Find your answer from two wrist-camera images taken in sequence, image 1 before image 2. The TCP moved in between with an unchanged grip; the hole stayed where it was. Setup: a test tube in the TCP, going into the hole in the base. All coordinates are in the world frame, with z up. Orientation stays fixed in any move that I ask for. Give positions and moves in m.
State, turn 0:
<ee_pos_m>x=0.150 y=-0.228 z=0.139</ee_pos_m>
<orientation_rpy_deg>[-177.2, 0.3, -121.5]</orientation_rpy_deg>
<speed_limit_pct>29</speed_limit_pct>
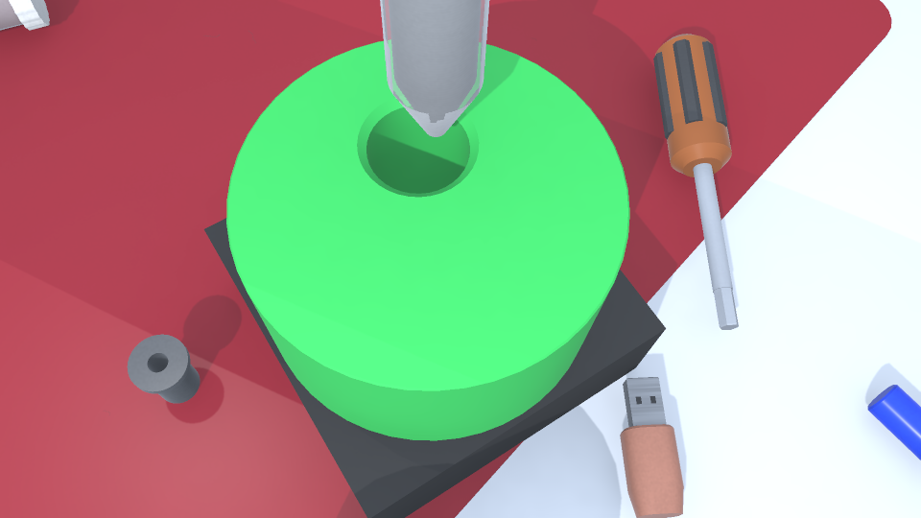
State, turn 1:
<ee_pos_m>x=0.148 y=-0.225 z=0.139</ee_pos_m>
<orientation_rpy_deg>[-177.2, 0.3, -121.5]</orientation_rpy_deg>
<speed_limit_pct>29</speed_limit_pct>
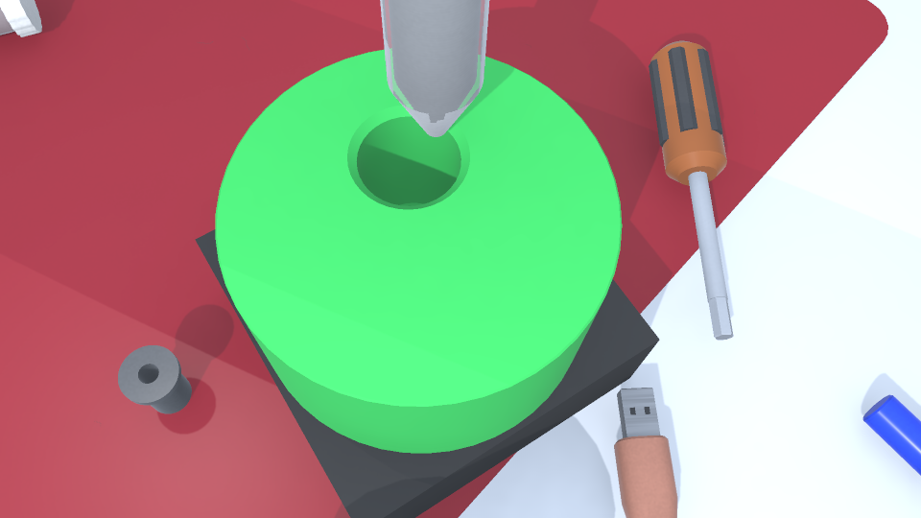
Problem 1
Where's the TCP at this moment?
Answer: x=0.148 y=-0.225 z=0.139
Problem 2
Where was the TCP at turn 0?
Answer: x=0.150 y=-0.228 z=0.139
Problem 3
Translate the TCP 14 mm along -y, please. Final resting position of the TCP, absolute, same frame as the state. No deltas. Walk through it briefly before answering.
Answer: Now at x=0.148 y=-0.225 z=0.139
Move by x=0.000 y=-0.014 z=0.000
x: 0.148 + 0.000 = 0.148
y: -0.225 - 0.014 = -0.239
z: 0.139 + 0.000 = 0.139
=> x=0.148 y=-0.239 z=0.139
